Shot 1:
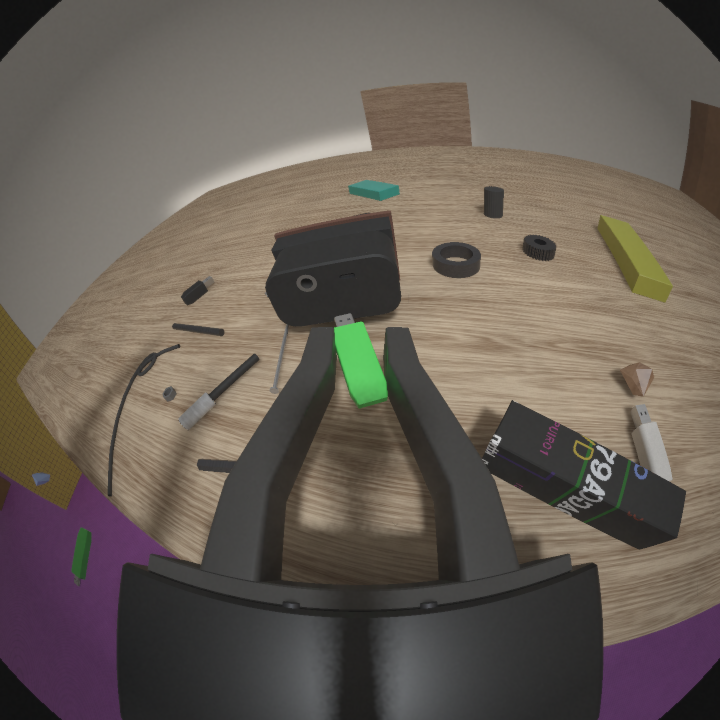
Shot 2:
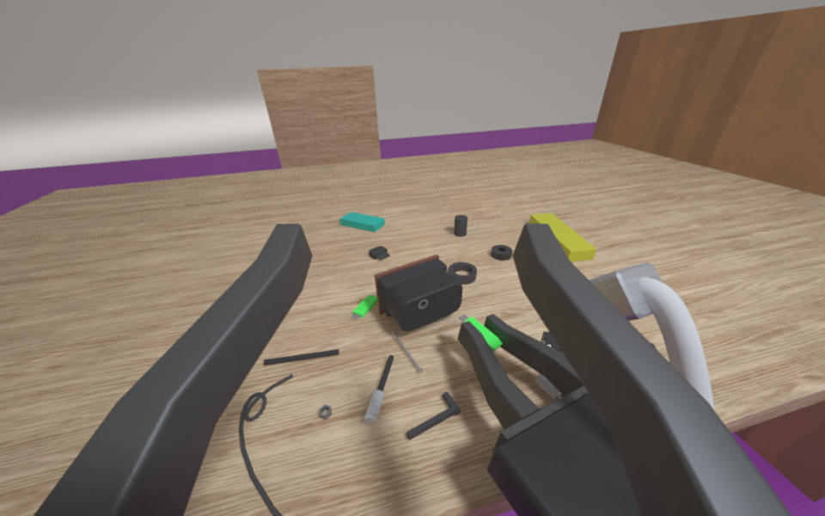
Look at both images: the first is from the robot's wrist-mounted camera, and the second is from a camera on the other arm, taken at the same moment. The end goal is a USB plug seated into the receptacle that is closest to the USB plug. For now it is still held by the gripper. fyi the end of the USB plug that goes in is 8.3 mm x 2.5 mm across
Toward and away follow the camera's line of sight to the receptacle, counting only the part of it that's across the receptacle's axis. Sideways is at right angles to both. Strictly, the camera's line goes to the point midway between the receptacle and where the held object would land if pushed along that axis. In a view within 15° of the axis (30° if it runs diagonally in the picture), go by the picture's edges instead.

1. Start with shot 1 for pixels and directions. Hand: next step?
Tilt the USB plug's back end 18 degrees left and 10 degrees towards the camera, pivoting on its tip. Roll it 11 degrees counterclockwise, as seen from its back end. Shift the USB plug 0.8 mm right. Then guide it straight in.
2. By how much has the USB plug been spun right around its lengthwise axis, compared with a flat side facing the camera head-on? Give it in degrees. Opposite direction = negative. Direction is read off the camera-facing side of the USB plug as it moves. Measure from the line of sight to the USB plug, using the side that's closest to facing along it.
11
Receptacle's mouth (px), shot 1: (347, 276)
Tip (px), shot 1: (342, 316)
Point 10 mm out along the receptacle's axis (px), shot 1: (346, 286)
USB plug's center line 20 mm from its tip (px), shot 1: (355, 352)
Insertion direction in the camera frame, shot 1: [0.00, -0.75, 0.66]
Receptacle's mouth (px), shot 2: (442, 296)
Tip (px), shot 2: (461, 316)
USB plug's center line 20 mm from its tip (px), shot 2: (477, 329)
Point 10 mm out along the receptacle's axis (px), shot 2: (447, 301)
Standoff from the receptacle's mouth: 34.6 mm
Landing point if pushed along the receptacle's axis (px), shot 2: (441, 296)
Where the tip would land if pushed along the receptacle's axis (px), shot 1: (345, 275)
